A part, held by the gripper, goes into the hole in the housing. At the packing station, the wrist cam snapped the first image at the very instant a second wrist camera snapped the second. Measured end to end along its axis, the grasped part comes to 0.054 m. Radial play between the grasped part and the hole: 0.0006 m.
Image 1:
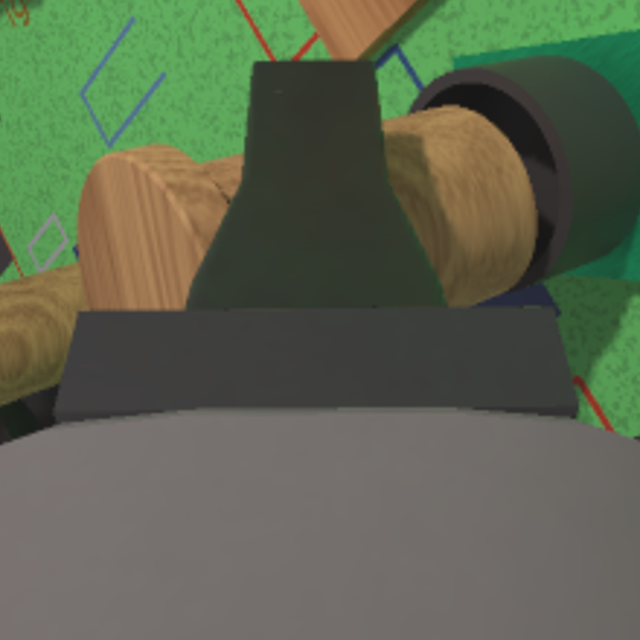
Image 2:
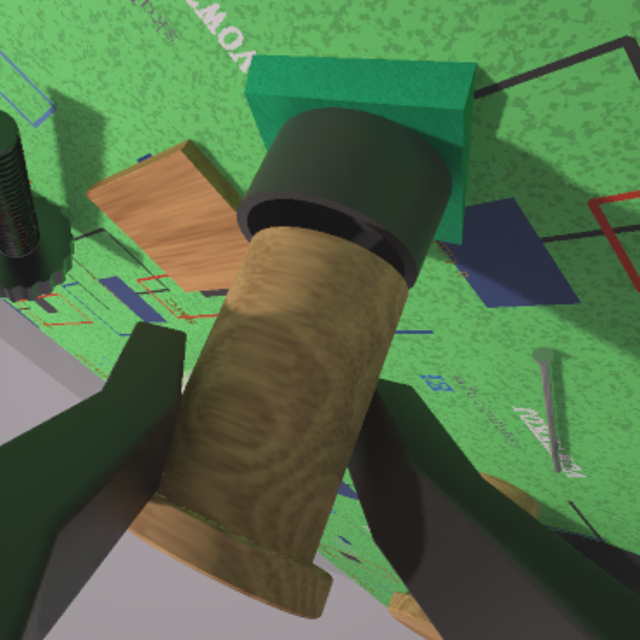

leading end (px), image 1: [460, 202]
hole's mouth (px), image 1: [477, 181]
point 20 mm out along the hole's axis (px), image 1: [383, 207]
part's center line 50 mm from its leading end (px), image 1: [174, 293]
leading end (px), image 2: [325, 271]
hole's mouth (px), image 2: [321, 249]
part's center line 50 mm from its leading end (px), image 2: [219, 532]
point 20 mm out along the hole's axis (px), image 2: [279, 340]
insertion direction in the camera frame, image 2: [0.46, -0.85, 0.28]
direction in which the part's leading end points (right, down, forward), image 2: [0.42, -0.87, 0.26]
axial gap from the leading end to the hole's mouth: 4.1 mm
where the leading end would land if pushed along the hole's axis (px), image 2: [334, 252]
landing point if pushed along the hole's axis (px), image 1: [478, 197]

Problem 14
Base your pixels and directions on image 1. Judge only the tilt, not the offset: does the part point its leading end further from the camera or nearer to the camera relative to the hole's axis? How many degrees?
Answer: nearer, 3 deg

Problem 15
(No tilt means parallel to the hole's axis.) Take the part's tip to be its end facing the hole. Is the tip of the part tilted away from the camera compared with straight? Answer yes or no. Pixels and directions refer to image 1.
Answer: no

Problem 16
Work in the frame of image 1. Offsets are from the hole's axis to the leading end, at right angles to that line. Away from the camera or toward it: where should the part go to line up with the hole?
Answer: Toward it
